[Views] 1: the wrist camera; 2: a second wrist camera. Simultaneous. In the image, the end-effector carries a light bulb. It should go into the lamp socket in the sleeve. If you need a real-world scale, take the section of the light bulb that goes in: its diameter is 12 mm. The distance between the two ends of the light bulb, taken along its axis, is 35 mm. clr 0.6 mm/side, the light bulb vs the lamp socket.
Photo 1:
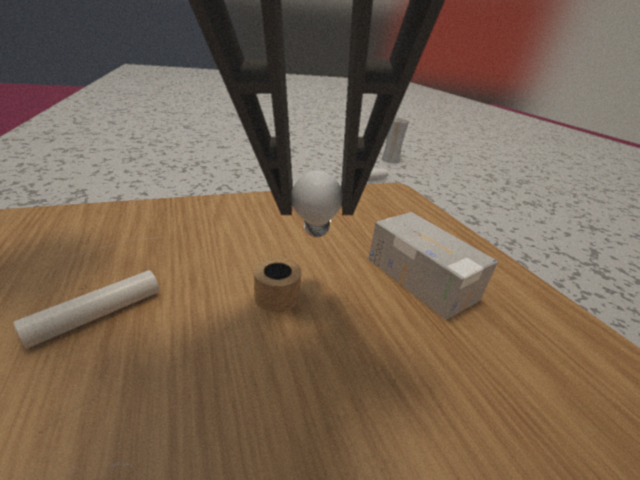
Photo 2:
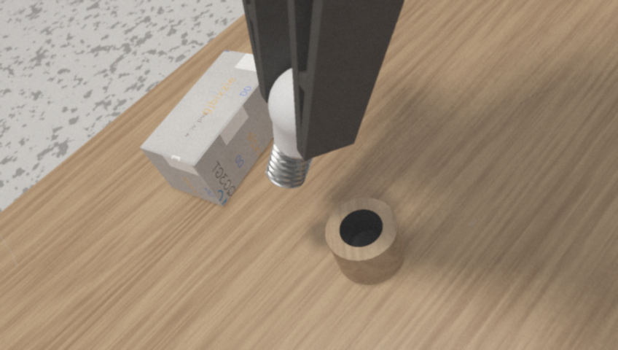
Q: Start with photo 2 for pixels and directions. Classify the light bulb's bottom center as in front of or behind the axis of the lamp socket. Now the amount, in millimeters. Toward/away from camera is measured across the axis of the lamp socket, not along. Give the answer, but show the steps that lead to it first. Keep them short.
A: Photo 2: bottom at (285, 175), lamp socket at (360, 227)
Photo 1: bottom at (317, 226), lamp socket at (277, 270)
Let g be the gap along the axis, d the offset away from photo 2's camera, and s the offset to the right in photo 2
s ≈ -13.9 mm
In photo 2 it looks 21.4 mm out along the axis: 0.56 g + 0.82 d + 0.07 s = 21.4
In photo 1 it looks 20.5 mm out along the axis: 0.79 g - 0.13 d - 0.6 s = 20.5
Solving: g = 17.9 mm, d = 15.1 mm
=> behind, 15.1 mm
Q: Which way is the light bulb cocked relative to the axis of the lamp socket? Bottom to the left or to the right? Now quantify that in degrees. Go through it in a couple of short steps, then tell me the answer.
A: Bottom at (285, 175)
10 mm back along its center line: (293, 149)
If it were straight, that would be at (273, 153)
The difference has a component of 19.8 px to the right
At about 3.64 px/mm, that's 19.8 / 3.64 = 5.4 mm
Its back end leans asin(5.4 / 10) = 33° that way, so its bottom points to the left
=> left, 33°
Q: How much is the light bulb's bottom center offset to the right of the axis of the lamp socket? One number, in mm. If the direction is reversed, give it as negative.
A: -13.9
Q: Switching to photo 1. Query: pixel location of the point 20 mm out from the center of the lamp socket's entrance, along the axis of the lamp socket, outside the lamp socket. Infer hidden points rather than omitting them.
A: (278, 233)
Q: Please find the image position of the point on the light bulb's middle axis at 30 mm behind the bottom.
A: (317, 190)
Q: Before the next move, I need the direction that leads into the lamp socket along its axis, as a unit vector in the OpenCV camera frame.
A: [-0.09, 0.85, 0.53]
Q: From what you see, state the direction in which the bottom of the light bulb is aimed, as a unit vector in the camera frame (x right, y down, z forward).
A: [-0.01, 0.43, 0.90]
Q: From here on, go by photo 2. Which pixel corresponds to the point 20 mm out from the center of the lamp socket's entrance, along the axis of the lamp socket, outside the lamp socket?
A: (345, 187)
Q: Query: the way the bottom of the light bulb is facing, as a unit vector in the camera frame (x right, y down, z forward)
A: [-0.26, 0.73, 0.63]
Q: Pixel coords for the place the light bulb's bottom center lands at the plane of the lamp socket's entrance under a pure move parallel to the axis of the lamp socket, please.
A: (302, 210)
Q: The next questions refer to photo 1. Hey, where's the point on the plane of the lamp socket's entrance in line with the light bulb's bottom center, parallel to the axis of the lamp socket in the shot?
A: (314, 258)
